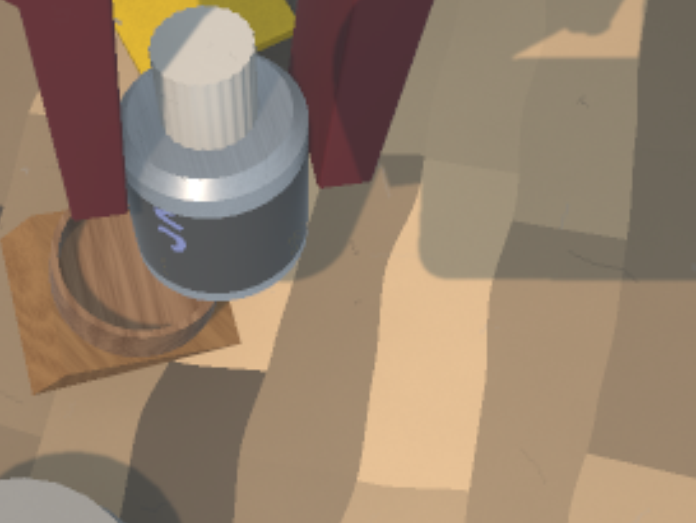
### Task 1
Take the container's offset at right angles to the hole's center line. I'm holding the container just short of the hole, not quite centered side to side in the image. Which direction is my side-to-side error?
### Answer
Rightward.

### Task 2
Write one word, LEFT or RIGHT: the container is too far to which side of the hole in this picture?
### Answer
RIGHT

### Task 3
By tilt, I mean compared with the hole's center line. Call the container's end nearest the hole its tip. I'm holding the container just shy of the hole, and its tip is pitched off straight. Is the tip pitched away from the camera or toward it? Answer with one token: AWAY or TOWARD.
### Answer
TOWARD

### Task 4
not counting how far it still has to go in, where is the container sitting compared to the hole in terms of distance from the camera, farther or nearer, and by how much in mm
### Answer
nearer, 2.6 mm

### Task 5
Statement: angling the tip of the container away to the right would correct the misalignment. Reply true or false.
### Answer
false

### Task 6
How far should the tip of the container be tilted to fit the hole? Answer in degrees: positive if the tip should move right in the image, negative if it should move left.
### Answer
-13.4°
